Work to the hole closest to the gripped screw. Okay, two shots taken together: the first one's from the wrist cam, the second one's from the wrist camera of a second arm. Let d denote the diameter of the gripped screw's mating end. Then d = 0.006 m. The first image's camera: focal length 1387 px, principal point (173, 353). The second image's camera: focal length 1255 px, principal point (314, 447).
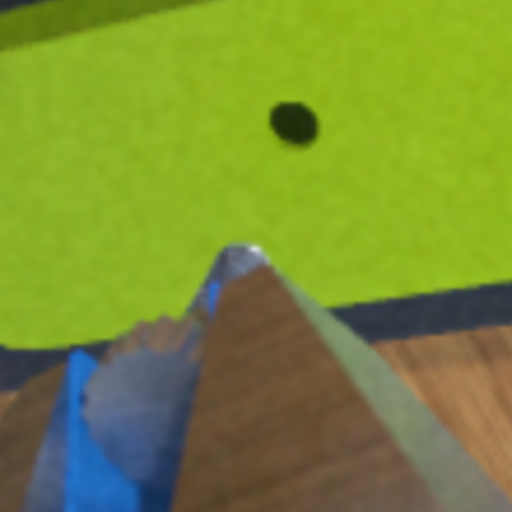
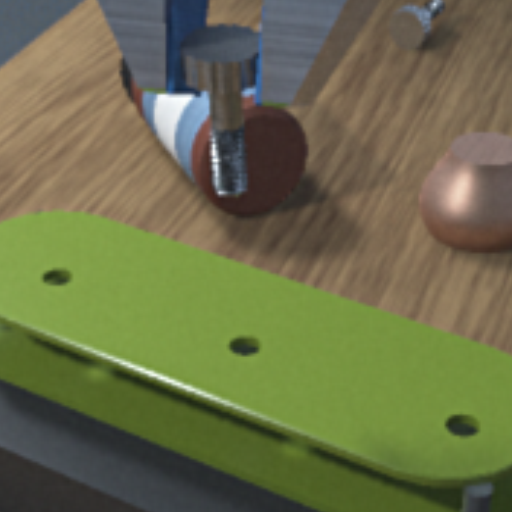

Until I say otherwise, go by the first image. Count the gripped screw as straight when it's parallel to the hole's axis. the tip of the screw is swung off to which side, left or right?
right

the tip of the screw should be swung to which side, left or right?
left

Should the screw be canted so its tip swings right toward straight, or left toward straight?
Left

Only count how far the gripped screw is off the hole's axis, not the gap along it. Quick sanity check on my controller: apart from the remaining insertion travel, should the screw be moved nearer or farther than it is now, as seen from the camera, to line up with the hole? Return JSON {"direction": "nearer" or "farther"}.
{"direction": "farther"}

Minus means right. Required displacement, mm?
0.9 mm

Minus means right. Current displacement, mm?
-0.9 mm

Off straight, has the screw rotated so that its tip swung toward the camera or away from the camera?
Away from the camera

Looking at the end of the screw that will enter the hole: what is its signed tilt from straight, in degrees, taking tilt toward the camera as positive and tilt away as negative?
-2°
